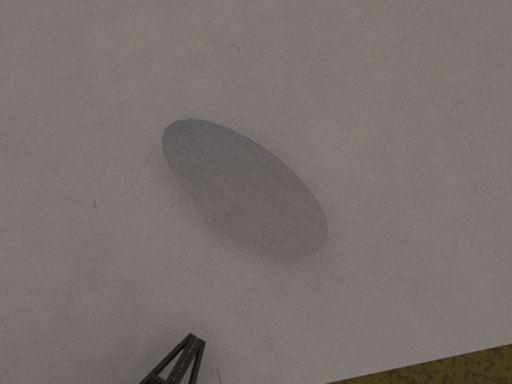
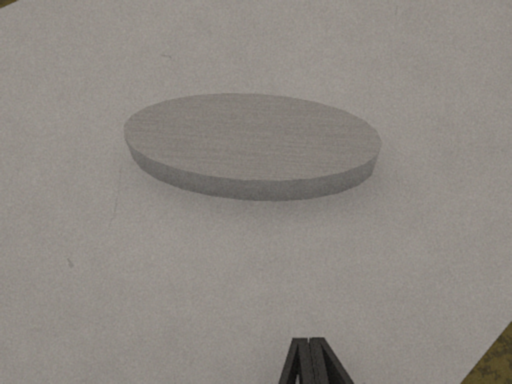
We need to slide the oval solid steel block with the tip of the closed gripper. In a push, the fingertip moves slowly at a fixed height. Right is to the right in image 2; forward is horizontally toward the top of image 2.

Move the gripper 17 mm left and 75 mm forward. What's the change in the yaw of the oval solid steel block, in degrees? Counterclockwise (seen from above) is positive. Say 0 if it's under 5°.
0

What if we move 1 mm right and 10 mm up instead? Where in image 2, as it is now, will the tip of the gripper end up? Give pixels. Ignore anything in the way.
(314, 342)
